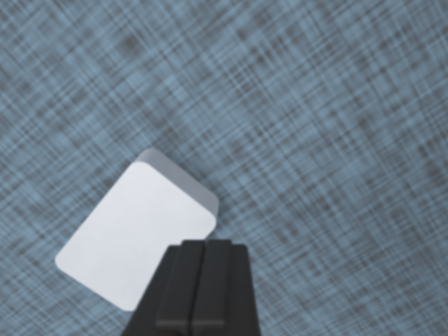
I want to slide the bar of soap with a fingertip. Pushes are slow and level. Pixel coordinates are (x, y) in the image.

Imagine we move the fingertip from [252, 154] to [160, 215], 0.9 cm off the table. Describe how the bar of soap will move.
It slides along with almost no turn.
